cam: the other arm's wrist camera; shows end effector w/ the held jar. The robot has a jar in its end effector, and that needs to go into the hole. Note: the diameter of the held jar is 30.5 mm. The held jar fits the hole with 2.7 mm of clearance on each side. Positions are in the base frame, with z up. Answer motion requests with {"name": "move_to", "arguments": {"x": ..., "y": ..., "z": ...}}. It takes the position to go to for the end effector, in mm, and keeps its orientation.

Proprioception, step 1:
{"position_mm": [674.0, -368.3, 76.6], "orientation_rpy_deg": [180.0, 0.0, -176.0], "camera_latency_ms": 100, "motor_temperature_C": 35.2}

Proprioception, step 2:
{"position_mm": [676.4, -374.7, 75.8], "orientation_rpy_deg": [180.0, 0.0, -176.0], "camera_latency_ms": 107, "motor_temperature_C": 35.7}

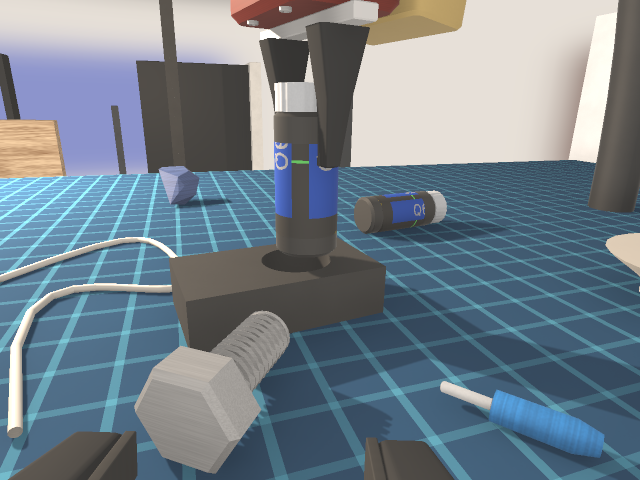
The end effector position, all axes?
[676.4, -374.7, 75.8]
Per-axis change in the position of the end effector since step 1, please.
[2.4, -6.4, -0.8]
